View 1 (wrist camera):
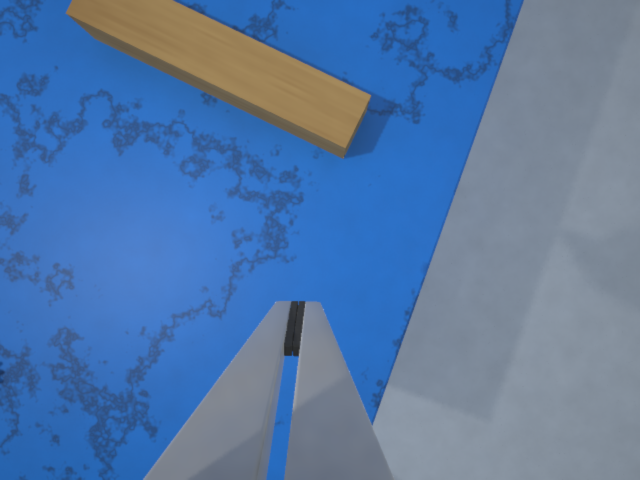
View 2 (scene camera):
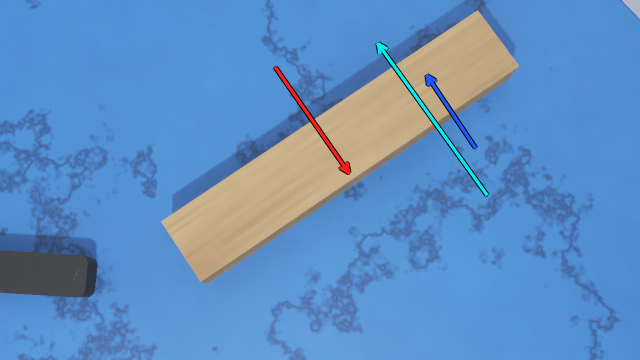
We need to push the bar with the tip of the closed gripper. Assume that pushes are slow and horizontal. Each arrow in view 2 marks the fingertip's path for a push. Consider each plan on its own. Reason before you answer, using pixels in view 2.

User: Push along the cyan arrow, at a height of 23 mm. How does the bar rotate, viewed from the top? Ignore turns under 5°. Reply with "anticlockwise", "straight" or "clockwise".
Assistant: Center of mass: (342, 148)
Path: (486, 194) to (378, 44)
Looking along the push, its line passes 44 mm right of the center of mass.
Pushing on the right turns it counterclockwise.
Answer: anticlockwise

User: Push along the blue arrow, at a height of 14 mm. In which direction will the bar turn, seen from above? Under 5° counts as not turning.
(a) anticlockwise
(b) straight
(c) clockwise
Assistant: Center of mass: (342, 148)
Path: (475, 147) to (427, 76)
Looking along the push, its line passes 57 mm right of the center of mass.
Pushing on the right turns it counterclockwise.
Answer: a
